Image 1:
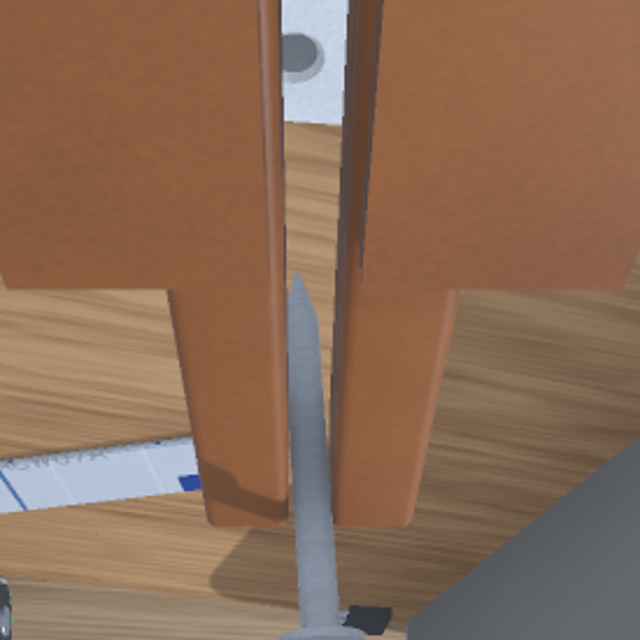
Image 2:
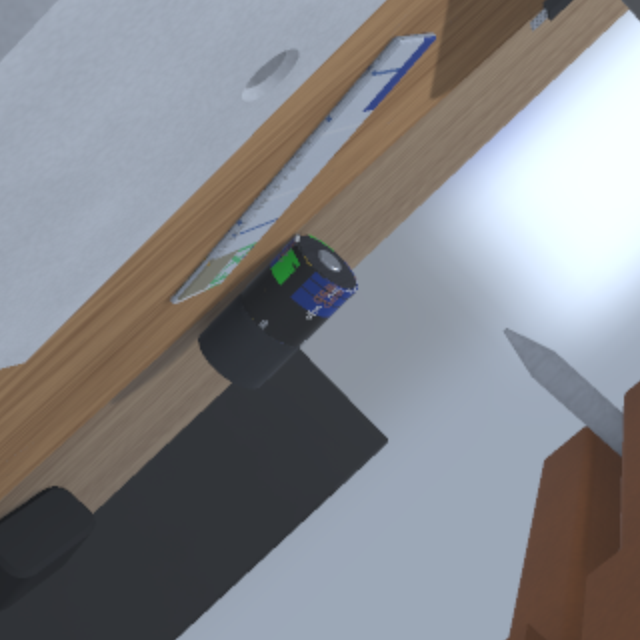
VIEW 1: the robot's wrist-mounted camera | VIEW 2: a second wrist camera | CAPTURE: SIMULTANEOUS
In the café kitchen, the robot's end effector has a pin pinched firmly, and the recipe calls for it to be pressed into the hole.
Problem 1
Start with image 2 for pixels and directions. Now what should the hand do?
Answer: Swing the pin's back end 5° left and 11° towards the camera, pivoting on its tip. Shift the pin 1.3 mm towards the camera. Then guide it straight in.
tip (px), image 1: (297, 273)
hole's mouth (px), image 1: (294, 57)
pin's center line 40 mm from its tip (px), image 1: (316, 568)
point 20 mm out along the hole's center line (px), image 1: (298, 150)
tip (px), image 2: (504, 329)
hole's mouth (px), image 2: (270, 75)
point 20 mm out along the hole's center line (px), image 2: (385, 198)
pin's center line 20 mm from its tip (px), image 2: (614, 427)
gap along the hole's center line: 42.1 mm
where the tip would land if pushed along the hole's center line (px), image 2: (270, 79)
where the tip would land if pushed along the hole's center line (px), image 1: (289, 64)
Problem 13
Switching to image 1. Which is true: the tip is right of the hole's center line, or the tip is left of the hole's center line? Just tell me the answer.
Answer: left
